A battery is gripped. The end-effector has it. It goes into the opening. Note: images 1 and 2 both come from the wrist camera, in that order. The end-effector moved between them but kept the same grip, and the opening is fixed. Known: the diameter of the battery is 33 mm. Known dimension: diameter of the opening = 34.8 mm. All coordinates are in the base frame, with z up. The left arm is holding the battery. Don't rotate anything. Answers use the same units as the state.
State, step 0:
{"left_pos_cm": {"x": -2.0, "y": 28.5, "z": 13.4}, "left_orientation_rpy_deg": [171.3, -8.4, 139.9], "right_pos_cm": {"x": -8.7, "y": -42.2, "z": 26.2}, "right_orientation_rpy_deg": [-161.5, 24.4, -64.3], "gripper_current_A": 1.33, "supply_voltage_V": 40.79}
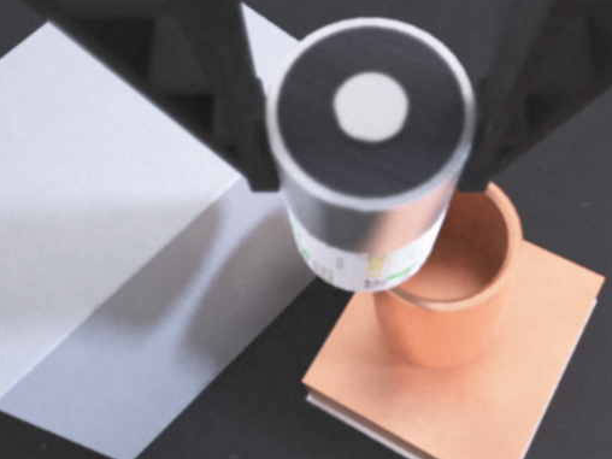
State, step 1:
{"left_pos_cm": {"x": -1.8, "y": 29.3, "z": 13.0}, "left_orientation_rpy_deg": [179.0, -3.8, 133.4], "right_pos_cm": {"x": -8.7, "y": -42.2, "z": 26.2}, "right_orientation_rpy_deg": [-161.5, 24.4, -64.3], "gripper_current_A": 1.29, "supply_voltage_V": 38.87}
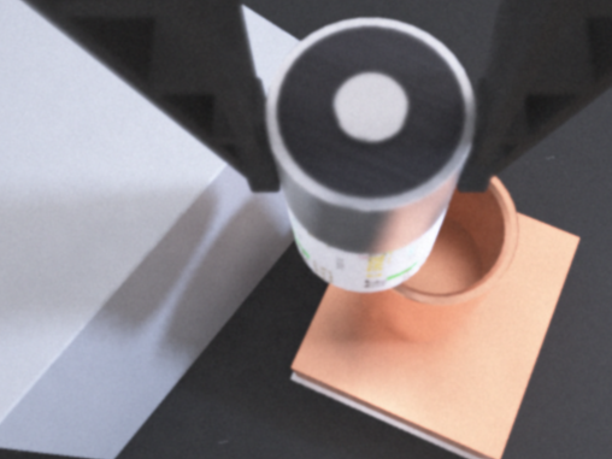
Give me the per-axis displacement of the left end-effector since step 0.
{"x": 0.2, "y": 0.8, "z": -0.4}

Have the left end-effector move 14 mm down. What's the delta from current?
{"x": 0.0, "y": 0.0, "z": -1.4}
